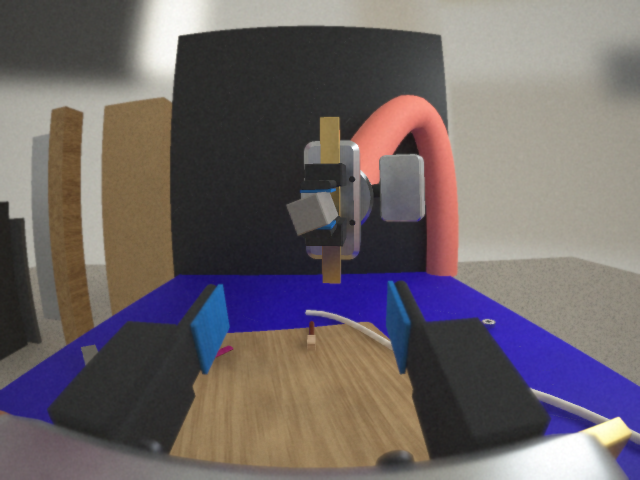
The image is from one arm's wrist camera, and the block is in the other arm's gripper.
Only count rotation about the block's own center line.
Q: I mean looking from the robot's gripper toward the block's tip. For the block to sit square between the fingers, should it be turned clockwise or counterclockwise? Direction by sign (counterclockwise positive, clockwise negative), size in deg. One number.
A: +20
